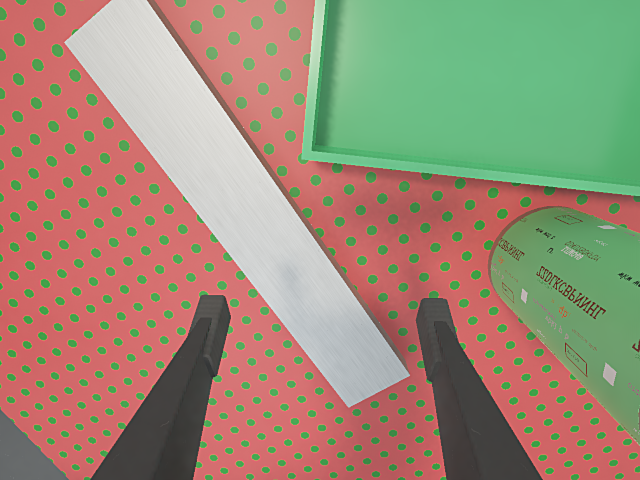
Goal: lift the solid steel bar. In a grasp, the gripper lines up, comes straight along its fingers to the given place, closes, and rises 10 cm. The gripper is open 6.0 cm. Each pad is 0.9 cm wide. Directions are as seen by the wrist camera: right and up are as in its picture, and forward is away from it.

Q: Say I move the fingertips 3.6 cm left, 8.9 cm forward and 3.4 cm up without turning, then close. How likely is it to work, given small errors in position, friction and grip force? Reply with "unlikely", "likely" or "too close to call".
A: unlikely

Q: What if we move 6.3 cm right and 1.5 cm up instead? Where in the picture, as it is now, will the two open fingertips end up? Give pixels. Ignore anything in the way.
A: (426, 259) and (618, 262)
